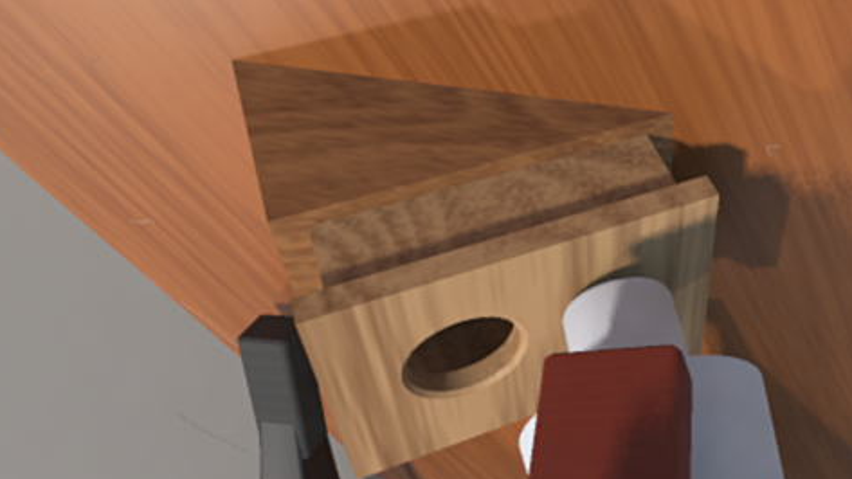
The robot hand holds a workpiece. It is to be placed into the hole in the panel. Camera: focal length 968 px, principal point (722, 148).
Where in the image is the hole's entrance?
(466, 358)
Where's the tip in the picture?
(616, 305)
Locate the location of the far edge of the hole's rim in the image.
(481, 386)
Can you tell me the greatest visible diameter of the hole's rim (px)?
122 px
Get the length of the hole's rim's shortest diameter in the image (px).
65 px
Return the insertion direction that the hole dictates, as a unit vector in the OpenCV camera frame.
[-0.44, -0.66, 0.62]
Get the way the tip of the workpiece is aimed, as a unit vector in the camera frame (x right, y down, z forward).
[-0.28, -0.78, 0.56]
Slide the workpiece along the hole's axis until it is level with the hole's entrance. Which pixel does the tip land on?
(612, 296)
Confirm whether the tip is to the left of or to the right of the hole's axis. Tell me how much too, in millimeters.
Right, 20.3 mm
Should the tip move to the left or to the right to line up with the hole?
Left
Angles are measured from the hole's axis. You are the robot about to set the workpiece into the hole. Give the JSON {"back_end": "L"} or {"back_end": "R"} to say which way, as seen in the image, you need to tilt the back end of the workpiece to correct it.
{"back_end": "R"}
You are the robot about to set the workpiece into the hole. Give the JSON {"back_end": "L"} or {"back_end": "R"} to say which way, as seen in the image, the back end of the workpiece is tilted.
{"back_end": "L"}
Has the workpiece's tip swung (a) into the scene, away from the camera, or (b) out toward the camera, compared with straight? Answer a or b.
b
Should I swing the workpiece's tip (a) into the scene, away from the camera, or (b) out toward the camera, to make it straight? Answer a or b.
a
